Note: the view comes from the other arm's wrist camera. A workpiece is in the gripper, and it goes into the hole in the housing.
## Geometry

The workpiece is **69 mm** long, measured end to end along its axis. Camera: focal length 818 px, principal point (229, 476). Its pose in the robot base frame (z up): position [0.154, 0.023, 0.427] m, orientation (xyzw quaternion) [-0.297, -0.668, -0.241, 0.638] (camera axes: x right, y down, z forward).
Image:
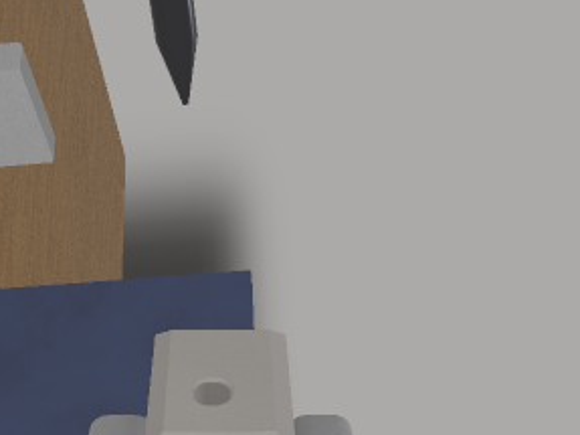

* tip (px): (185, 103)
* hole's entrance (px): (212, 391)
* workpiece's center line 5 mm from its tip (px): (176, 36)
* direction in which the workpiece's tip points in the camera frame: [0.10, 0.70, 0.70]
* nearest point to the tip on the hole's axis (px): (206, 101)
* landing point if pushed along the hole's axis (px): (196, 393)
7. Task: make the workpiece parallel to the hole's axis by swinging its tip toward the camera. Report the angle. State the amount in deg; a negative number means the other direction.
0
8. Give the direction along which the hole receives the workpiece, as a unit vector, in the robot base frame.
[0.00, 1.00, -0.09]
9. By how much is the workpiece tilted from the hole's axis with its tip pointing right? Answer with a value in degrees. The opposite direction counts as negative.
6
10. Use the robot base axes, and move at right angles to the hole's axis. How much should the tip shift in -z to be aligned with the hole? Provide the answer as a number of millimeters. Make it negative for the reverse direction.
-1.7
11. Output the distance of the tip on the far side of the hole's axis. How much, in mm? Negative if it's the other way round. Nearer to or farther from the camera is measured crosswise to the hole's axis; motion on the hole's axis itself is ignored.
-0.4
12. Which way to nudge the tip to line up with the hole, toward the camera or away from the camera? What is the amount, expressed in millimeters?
0.4 mm away
